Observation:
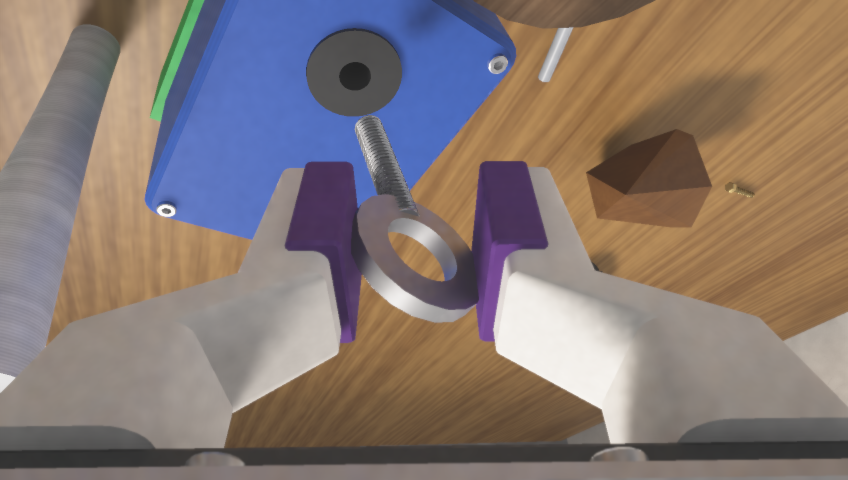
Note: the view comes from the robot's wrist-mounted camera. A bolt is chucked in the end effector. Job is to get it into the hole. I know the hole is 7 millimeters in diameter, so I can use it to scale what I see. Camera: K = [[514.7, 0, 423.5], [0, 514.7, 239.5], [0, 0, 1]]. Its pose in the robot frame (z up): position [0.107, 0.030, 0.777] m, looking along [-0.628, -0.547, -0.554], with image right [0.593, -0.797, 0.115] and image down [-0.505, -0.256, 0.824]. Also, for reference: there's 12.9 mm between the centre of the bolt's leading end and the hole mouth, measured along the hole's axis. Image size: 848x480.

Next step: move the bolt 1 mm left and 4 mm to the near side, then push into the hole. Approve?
Not yet. Swing the bolt's back end 6 degrees left, pivoting on its leading end. Then make that move, and push it straight in.
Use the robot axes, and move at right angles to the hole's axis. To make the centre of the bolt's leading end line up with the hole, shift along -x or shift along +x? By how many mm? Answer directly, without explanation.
3 mm +x
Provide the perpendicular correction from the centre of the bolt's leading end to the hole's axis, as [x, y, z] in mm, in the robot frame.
[2.7, 3.0, -0.4]
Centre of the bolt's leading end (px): [368, 126]
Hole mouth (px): [355, 76]
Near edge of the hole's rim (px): [352, 62]
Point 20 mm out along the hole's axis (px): [366, 132]
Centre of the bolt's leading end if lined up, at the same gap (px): [362, 110]
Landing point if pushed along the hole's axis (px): [360, 91]
